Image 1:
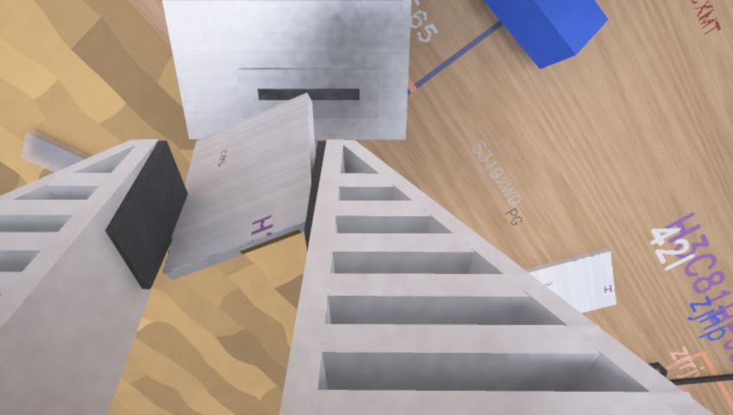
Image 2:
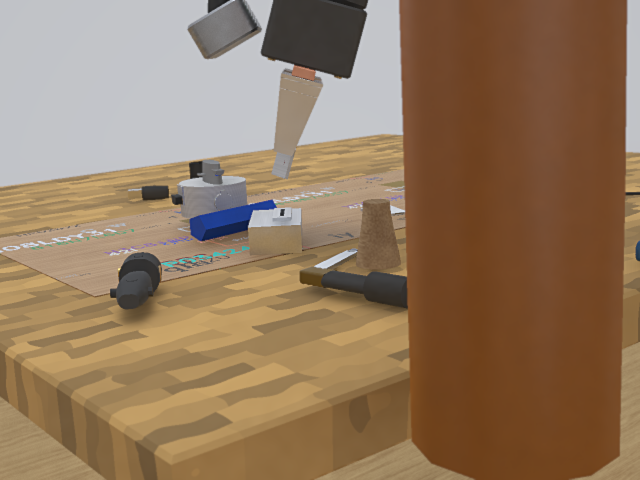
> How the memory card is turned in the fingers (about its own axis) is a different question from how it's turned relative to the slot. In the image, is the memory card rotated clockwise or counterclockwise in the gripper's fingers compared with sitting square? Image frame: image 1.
counterclockwise

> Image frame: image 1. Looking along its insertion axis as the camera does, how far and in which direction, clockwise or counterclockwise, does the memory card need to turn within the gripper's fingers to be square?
It needs to turn 22° clockwise in the fingers.

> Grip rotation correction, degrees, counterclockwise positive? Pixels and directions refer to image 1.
-22°

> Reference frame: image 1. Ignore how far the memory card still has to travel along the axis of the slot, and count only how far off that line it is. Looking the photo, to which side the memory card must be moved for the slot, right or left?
Right

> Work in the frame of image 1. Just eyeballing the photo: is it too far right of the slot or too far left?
It's too far left.

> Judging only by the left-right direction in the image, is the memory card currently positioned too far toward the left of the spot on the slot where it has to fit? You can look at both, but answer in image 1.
Yes

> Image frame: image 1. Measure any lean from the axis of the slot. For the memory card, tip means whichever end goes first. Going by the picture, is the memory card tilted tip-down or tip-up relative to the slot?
tip-up

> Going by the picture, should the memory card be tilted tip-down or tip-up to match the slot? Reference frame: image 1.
tip-down

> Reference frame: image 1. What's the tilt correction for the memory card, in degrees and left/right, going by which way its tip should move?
7° right

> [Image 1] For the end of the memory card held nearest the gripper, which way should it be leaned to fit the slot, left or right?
left

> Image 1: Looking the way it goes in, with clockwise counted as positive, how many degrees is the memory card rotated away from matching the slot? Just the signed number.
-23
